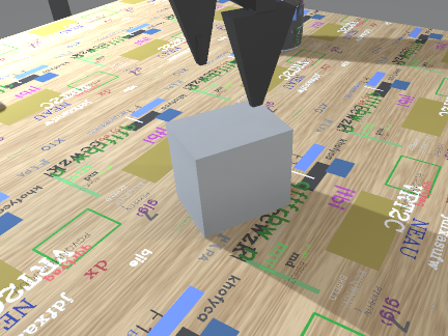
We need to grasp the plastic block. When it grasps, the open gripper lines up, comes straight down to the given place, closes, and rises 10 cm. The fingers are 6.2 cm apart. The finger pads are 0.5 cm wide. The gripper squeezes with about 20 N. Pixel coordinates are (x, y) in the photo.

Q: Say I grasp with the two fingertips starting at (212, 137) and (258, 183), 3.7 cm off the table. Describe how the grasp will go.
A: It's held firmly, and lifts cleanly.
